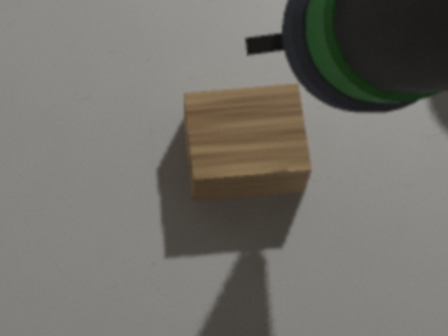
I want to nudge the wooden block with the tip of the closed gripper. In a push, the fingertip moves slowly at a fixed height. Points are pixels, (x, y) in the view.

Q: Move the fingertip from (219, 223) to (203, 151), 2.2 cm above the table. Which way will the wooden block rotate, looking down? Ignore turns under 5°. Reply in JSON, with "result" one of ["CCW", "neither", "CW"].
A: {"result": "CW"}
